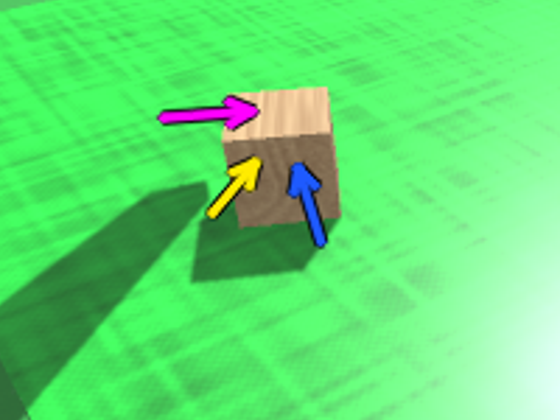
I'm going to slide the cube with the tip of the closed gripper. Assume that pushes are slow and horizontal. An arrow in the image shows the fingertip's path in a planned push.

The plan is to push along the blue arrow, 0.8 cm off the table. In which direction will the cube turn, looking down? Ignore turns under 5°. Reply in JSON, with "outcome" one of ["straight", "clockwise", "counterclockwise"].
{"outcome": "counterclockwise"}
